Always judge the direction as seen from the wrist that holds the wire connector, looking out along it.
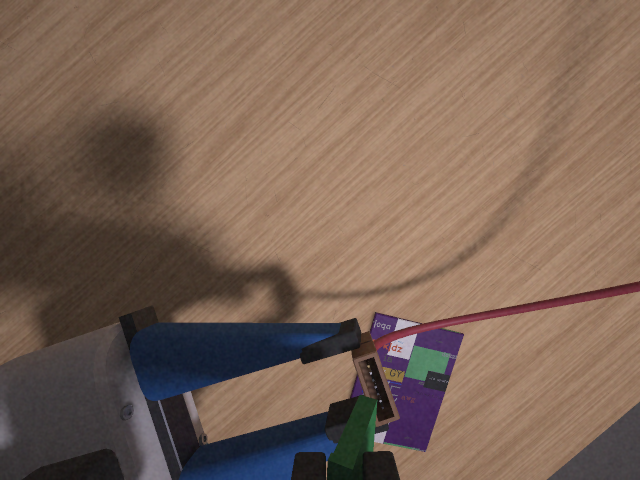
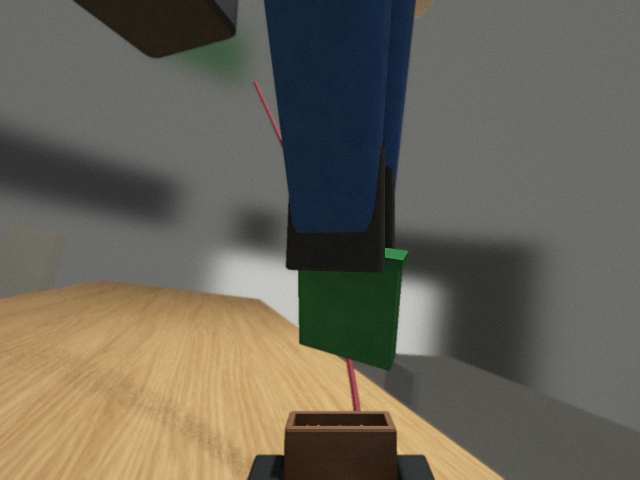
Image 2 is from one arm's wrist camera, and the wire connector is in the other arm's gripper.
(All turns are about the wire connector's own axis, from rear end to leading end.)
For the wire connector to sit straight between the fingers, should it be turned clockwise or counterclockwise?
Counterclockwise
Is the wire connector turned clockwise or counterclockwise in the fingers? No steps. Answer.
Clockwise
